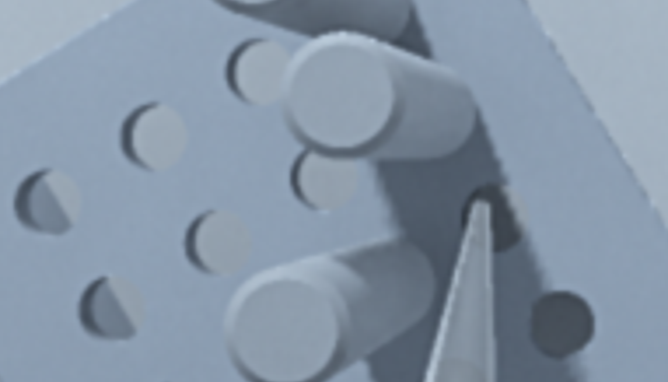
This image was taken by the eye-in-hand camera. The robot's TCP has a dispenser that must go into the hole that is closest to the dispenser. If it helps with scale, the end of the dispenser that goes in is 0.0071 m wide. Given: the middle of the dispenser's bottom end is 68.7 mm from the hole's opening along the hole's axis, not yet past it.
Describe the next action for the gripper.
Tilt the dispenser's rear end 20.5 degrees toward the top of the picture, pivoting on its tip. Move the dispenser 0.0035 m to the left and 0.0024 m toward the bottom of the picture. Then slide it straight in.
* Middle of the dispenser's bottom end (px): (481, 208)
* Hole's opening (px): (495, 217)
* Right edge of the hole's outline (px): (529, 217)
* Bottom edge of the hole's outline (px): (495, 251)
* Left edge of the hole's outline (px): (461, 217)
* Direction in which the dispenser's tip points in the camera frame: [0.00, -0.29, 0.96]
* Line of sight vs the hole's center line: 4.1 degrees
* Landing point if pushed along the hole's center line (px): (526, 195)
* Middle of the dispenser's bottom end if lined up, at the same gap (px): (440, 237)
